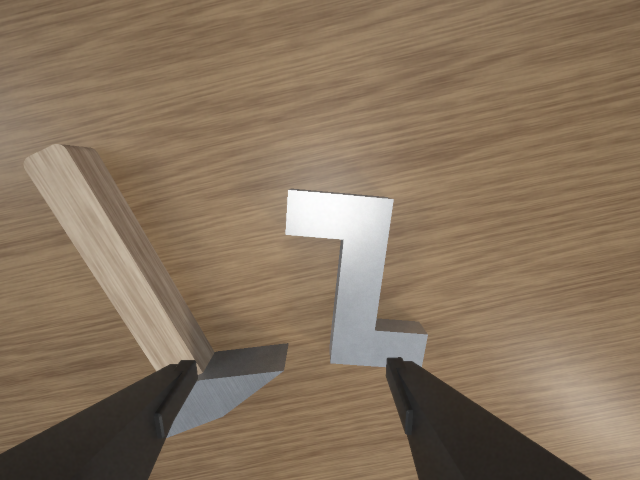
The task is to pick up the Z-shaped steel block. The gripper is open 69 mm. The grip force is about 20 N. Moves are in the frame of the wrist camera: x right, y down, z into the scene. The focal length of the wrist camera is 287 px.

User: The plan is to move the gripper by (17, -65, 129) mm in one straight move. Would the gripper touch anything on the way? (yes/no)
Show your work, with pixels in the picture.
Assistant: Path of the gripper's tip: (291, 368) to (328, 217)
Height above the table: 104 mm to -37 mm
After 89 mm, a finger hits the Z-shaped steel block at (381, 244).
Answer: yes
